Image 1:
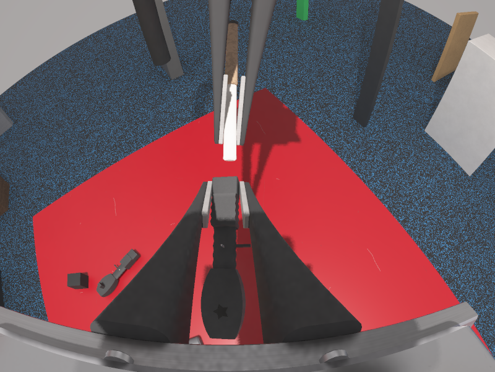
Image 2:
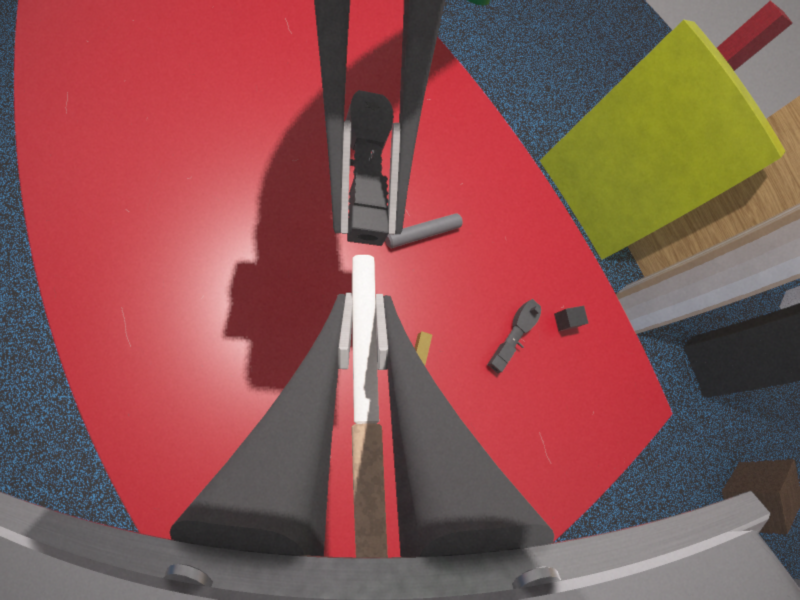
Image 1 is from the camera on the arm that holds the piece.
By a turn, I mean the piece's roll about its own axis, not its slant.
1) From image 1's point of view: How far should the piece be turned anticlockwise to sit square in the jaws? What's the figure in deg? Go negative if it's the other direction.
-11
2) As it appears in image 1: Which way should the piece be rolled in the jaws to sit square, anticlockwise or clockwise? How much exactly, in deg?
Clockwise, 11°
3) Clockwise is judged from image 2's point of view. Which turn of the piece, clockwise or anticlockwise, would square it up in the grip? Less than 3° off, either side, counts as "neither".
Anticlockwise
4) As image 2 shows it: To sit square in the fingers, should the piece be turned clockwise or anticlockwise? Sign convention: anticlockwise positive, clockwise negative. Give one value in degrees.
11
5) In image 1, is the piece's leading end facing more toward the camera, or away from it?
Away
